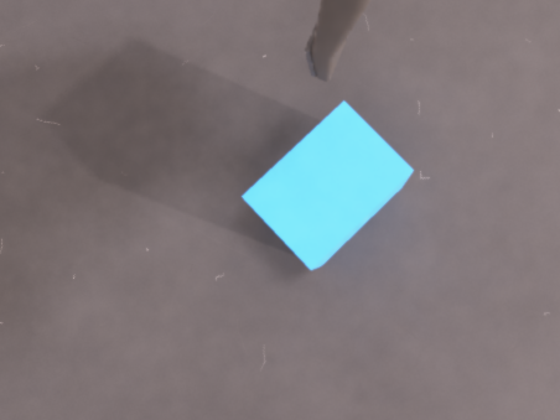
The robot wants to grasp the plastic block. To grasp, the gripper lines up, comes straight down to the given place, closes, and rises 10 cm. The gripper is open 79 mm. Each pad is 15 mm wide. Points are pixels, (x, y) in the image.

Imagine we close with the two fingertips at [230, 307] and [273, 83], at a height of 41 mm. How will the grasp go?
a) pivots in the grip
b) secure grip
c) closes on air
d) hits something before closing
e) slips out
e
